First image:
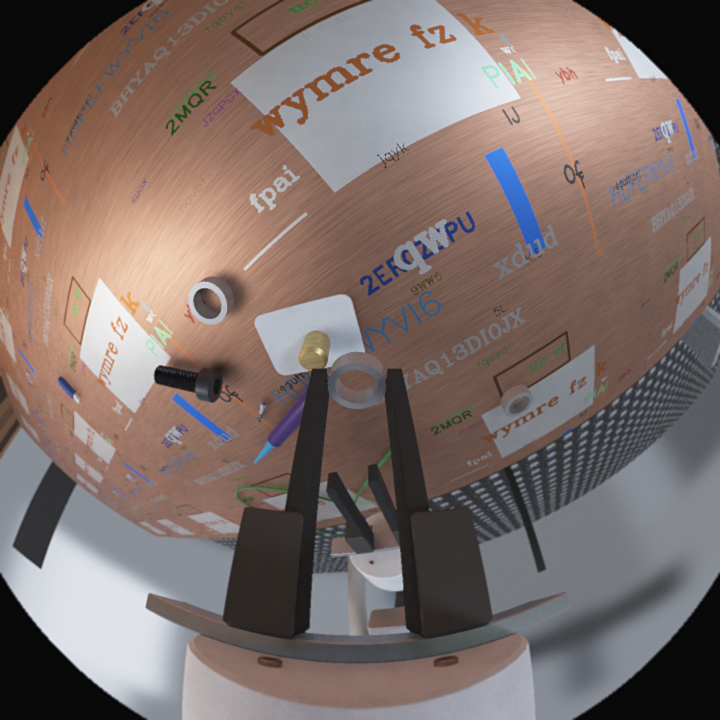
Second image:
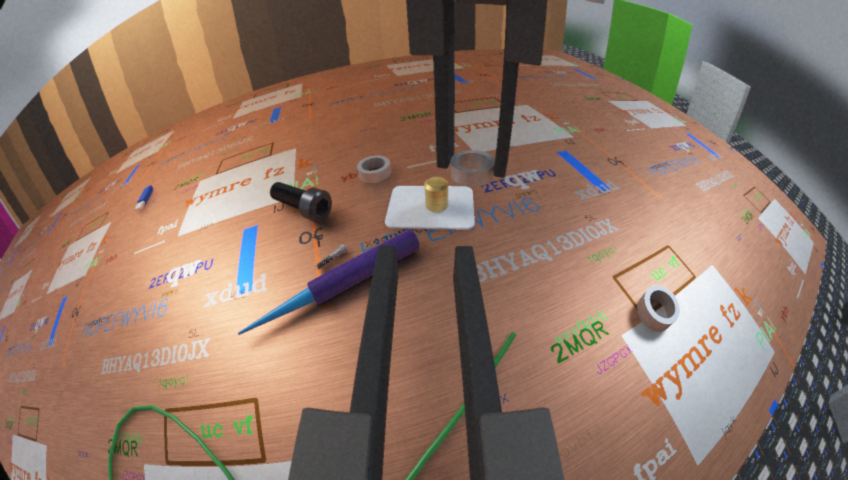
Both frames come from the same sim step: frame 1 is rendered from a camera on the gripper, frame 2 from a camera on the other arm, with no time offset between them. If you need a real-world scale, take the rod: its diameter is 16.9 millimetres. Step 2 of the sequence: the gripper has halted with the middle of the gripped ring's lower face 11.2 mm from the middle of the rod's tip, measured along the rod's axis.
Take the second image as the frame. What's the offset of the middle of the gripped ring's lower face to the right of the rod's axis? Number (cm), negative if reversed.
2.43
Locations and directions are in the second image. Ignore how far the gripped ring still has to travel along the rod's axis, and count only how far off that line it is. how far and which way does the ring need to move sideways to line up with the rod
24.3 mm left
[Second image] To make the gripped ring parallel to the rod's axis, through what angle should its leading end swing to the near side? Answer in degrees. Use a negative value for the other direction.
-3
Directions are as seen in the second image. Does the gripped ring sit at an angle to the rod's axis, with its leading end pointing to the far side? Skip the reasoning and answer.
No
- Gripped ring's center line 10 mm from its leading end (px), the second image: (472, 161)
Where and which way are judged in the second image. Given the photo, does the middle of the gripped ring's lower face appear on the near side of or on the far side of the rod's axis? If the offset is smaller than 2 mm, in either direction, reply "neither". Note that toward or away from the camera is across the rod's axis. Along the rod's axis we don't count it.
Near side
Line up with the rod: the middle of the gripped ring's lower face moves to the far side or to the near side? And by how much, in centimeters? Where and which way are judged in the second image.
Far side, 0.62 cm
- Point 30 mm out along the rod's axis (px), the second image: (435, 143)
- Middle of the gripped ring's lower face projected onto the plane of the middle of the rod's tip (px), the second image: (472, 188)
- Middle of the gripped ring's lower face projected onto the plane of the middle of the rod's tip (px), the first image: (357, 362)
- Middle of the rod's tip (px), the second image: (436, 181)
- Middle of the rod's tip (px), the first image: (312, 361)
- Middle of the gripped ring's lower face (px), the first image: (357, 375)
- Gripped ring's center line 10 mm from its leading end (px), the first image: (356, 387)
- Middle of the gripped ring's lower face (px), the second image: (472, 174)
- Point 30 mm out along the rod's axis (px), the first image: (303, 398)
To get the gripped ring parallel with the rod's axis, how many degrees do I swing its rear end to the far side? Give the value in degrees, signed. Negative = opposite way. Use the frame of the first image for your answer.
1
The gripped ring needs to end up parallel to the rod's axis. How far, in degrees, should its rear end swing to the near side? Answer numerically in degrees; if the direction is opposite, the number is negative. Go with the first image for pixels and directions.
-1
